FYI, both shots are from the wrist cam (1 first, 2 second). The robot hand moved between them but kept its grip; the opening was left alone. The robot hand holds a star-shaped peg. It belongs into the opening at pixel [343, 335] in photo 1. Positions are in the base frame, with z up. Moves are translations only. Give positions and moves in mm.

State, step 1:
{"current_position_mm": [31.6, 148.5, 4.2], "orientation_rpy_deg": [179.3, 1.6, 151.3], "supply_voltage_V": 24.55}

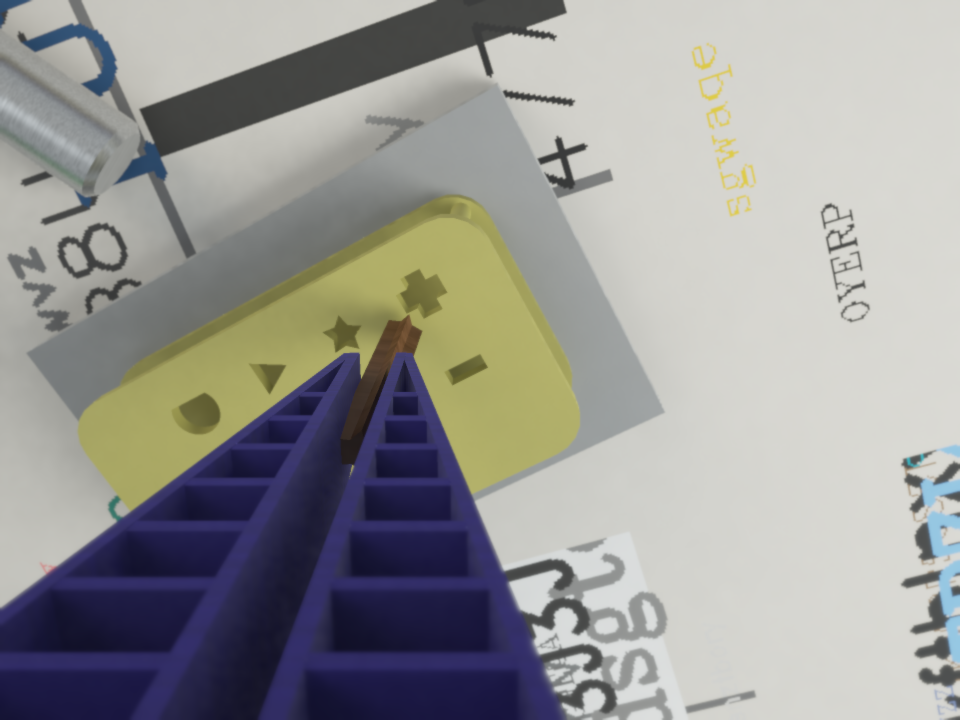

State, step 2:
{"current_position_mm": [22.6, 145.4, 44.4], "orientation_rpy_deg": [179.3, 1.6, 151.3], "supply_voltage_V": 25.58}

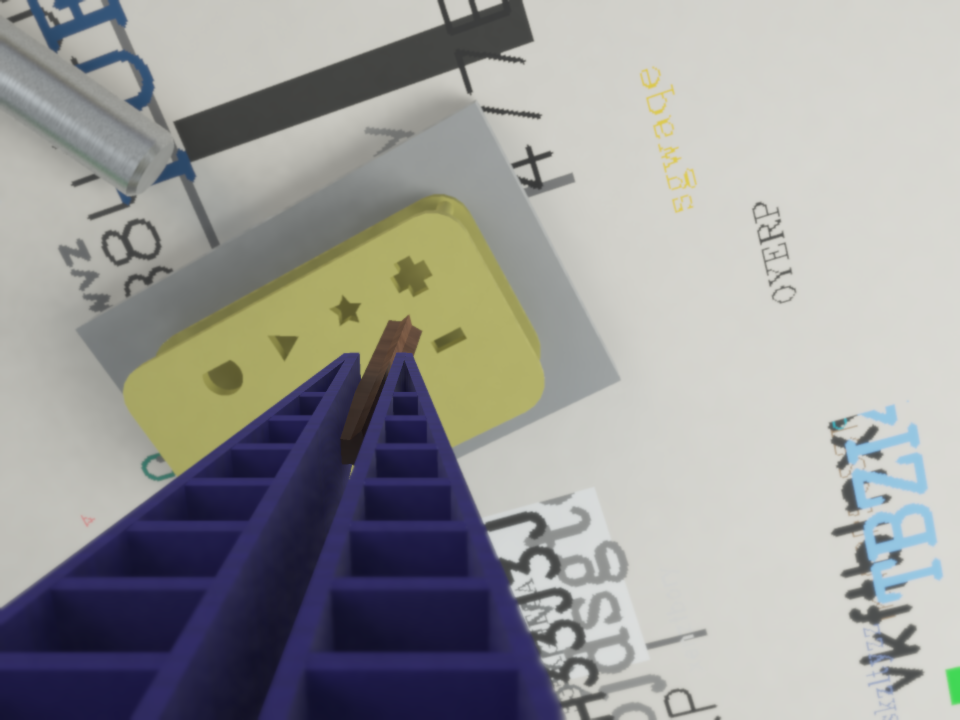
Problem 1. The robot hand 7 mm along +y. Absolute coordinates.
[22.6, 152.4, 44.4]
